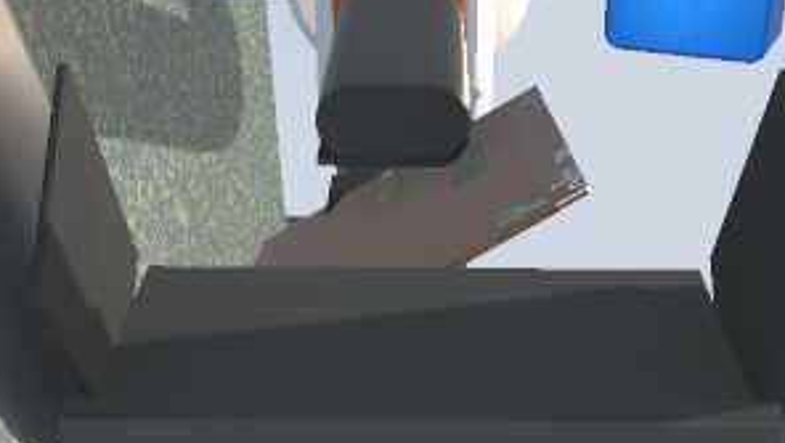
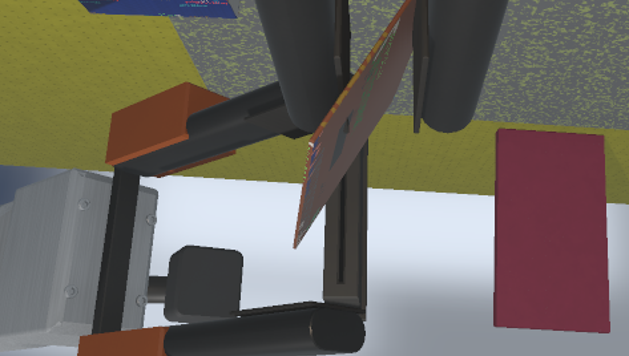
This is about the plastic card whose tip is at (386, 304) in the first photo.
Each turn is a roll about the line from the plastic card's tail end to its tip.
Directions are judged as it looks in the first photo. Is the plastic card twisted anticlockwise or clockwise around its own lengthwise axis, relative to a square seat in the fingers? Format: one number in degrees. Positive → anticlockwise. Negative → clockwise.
30

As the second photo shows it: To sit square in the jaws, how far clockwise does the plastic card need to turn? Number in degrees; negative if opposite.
-30

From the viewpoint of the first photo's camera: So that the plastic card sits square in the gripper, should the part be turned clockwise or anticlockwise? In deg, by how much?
30 deg clockwise

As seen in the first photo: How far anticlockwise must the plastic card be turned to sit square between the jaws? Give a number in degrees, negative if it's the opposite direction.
-30
